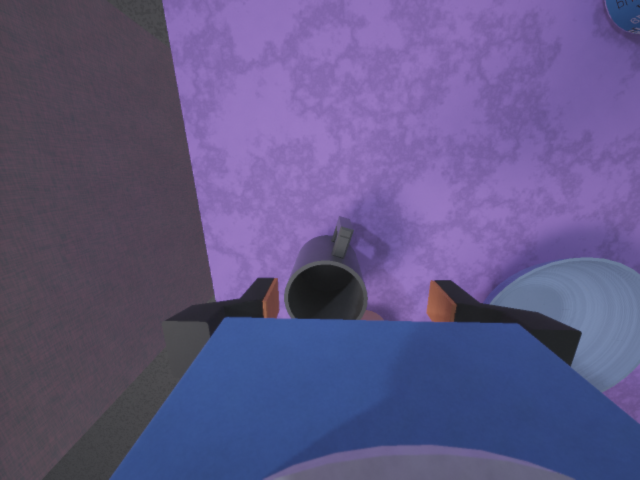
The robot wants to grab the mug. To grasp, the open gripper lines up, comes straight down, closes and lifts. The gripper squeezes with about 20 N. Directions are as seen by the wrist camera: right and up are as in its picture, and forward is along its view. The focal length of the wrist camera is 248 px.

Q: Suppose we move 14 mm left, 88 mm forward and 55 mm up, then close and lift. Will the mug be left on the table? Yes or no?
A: Yes
